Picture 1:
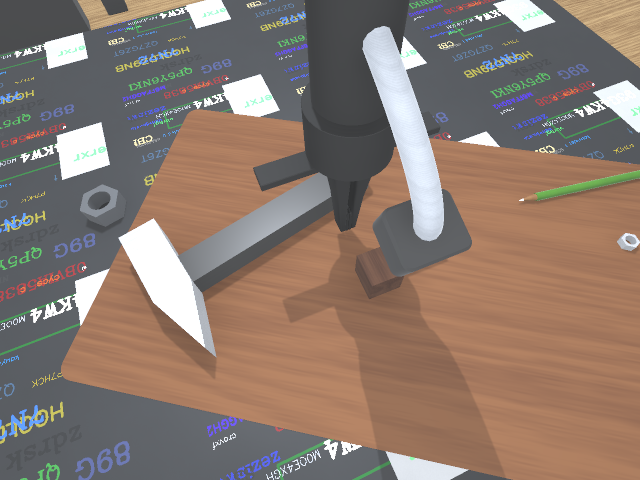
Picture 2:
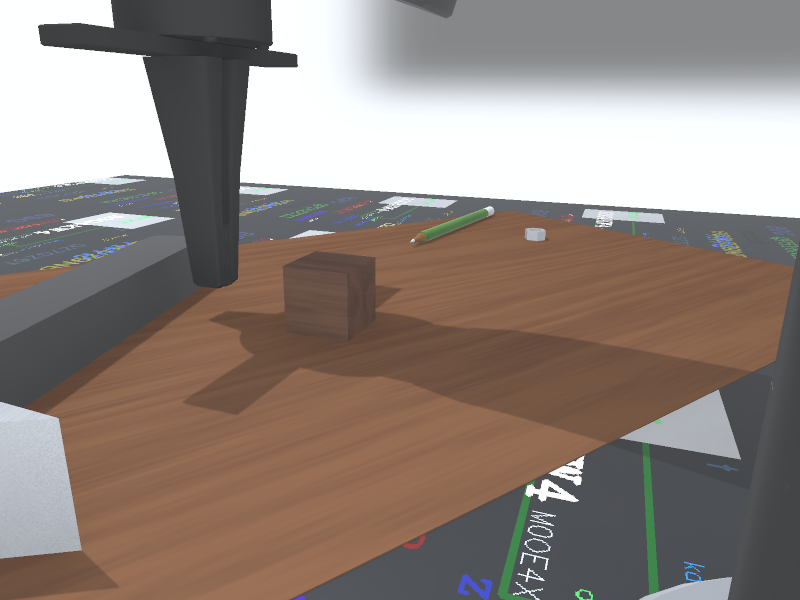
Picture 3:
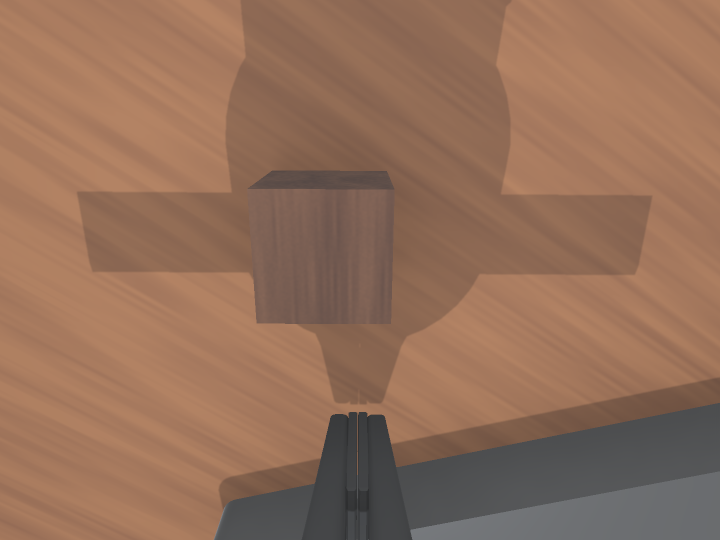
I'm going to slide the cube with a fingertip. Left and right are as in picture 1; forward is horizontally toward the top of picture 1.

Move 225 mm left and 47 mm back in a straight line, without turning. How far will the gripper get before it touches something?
About 42 mm
